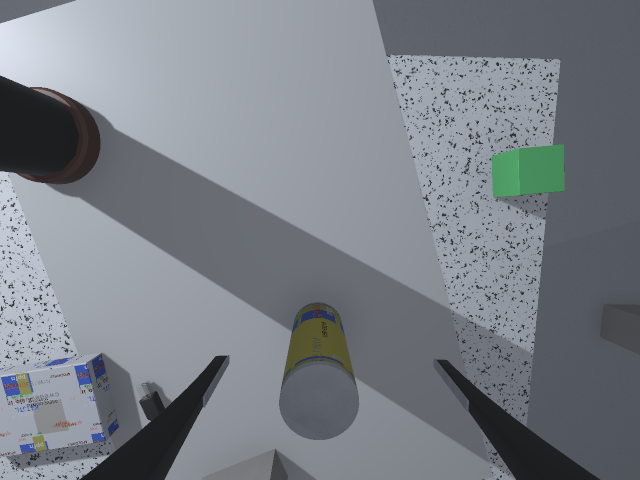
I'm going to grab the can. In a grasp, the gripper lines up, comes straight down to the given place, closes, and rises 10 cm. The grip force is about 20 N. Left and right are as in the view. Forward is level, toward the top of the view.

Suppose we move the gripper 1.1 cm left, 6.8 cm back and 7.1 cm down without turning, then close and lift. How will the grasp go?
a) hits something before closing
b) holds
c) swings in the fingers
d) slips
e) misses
d

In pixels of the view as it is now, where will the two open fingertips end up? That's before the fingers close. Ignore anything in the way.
[244, 399] and [379, 401]

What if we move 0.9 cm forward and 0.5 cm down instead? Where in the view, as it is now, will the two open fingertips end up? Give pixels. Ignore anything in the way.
[231, 336] and [430, 340]

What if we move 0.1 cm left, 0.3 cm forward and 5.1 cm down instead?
[249, 316] and [402, 319]

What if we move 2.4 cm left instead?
[180, 359] and [385, 362]

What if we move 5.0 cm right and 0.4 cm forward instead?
[331, 350] and [533, 354]

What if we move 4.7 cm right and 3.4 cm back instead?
[324, 421] and [522, 424]

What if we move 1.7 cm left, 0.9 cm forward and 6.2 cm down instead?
[230, 302] and [376, 305]

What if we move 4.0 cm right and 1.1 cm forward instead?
[310, 336] and [514, 339]

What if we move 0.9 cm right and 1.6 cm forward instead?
[247, 328] and [453, 332]
